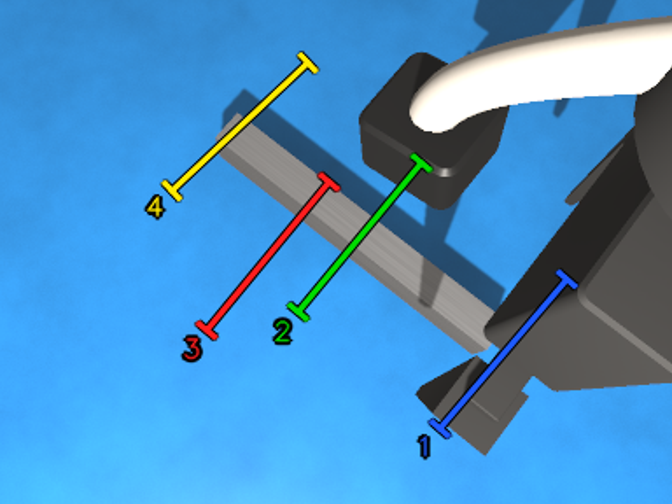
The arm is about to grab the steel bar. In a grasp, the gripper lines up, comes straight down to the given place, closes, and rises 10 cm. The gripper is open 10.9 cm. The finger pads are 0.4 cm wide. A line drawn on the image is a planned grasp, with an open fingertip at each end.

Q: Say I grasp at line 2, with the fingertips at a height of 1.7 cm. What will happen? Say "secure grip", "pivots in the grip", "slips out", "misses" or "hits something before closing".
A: secure grip
